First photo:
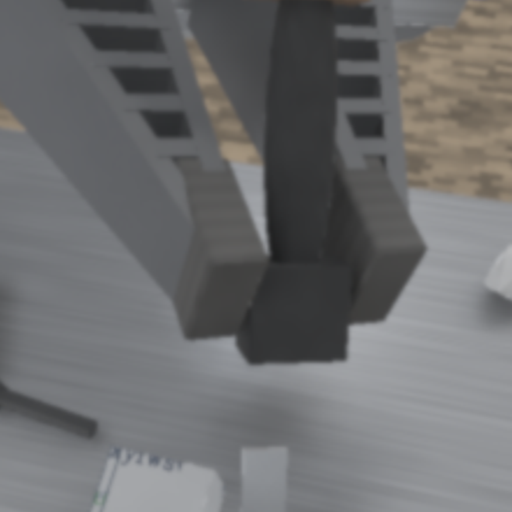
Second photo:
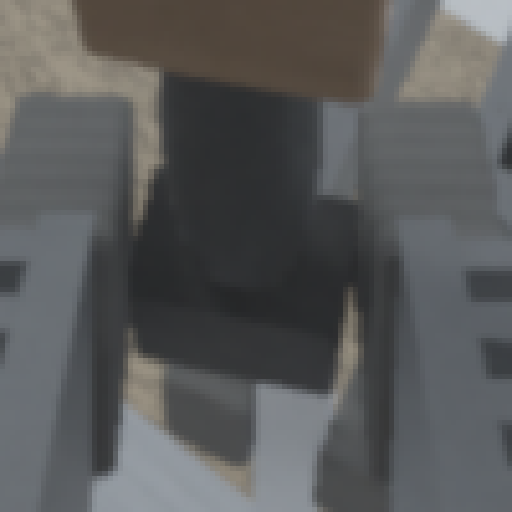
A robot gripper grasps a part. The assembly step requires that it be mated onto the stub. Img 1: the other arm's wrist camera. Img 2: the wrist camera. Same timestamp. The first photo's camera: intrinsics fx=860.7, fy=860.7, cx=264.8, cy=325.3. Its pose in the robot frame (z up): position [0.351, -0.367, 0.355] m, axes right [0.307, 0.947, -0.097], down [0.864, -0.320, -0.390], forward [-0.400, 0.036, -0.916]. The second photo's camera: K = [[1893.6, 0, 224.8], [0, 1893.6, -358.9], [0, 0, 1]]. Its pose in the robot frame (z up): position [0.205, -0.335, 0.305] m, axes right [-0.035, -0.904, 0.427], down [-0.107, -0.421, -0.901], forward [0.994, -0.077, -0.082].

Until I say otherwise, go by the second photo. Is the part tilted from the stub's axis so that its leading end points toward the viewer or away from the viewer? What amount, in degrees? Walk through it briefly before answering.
Leading end at (245, 314)
30 mm back along its center line: (239, 108)
If it were straight, that would be at (249, 104)
The difference has a component of 4.7 px toward the viewer
At about 19.69 px/mm, that's 4.7 / 19.69 = 0.2 mm
Its rear end leans asin(0.2 / 30) = 0° that way
Answer: 0 degrees

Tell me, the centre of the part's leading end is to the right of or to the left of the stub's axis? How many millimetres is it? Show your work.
Leading end at (245, 314), stub at (298, 354)
Gap along the axis ≈ 11.1 mm
Pushed straight on, it lands at (245, 371)
Its miss has a component of 52.7 px to the left
Scale that way ≈ 15.39 px/mm
Offset = 52.7 / 15.39 = 3.4 mm
Answer: left, 3.4 mm

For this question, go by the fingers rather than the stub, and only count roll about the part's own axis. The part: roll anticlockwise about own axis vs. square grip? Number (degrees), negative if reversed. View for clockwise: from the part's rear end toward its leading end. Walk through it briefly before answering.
Across its leading end, its midline runs from (148, 293) to (344, 334)
Square in the fingers, that would run from (146, 312) to (346, 315)
So it's rolled about 11° clockwise
Answer: -11

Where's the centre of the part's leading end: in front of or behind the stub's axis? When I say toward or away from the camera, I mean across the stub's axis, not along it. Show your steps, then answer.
The second photo: leading end at (245, 314), stub at (298, 354)
The first photo: leading end at (290, 354), stub at (264, 449)
Let g be the gap along the axis, d the offset away from the second photo's camera, and s the offset to the right in the second photo
s ≈ -3.4 mm
In the second photo it looks 1.9 mm out along the axis: 0.3 g + 0.95 d + 0.04 s = 1.9
In the first photo it looks 11.2 mm out along the axis: 0.92 g - 0.37 d - 0.15 s = 11.2
Solving: g = 11.1 mm, d = -1.4 mm
Answer: in front

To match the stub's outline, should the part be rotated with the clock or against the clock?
with

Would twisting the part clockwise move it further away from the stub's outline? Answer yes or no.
No

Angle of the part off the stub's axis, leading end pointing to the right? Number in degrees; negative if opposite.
1

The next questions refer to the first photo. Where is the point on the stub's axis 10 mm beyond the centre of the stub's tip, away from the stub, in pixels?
(267, 369)

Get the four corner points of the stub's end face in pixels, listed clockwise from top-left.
(242, 447), (286, 447), (287, 450), (243, 451)

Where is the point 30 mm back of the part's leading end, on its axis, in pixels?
(301, 93)

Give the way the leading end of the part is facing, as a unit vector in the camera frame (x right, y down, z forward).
[-0.04, 0.97, 0.25]

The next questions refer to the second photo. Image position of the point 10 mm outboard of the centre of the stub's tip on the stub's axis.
(303, 302)

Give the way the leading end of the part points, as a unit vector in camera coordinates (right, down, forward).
[0.02, 0.61, 0.79]

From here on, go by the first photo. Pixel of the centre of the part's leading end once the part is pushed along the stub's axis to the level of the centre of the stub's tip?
(287, 441)

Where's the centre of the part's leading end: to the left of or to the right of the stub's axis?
right

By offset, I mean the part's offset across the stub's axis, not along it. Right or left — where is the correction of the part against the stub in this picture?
Left
